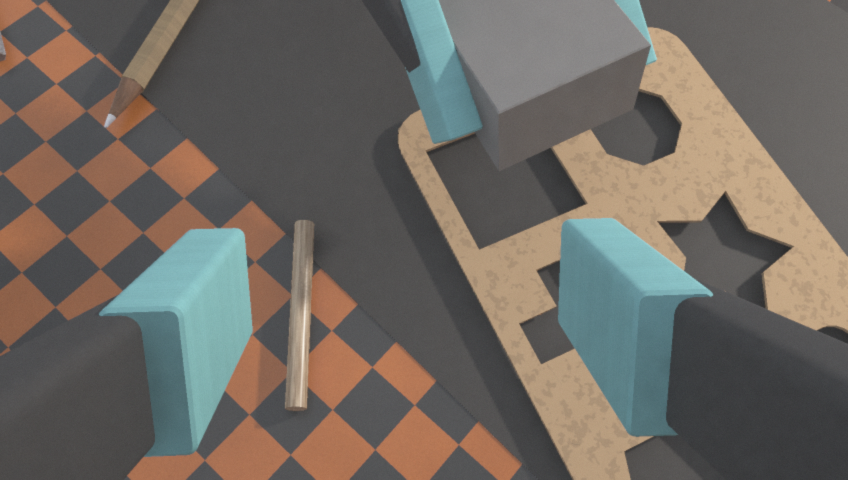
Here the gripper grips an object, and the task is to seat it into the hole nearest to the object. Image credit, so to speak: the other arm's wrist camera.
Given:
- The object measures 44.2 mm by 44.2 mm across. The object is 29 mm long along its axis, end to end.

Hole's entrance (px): [505, 176]
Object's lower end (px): [529, 87]
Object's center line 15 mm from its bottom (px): [531, 54]
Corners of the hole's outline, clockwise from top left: [425, 150], [529, 110], [587, 203], [479, 249]
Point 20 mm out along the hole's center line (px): [513, 148]
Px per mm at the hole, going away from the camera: 2.3
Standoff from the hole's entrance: 54.6 mm
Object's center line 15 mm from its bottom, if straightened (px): [538, 54]
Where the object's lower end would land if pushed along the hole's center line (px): [505, 176]
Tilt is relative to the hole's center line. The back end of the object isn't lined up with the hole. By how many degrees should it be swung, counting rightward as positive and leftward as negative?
+8°
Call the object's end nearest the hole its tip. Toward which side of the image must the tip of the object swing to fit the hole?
Left
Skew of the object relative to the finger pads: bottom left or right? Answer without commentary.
Right
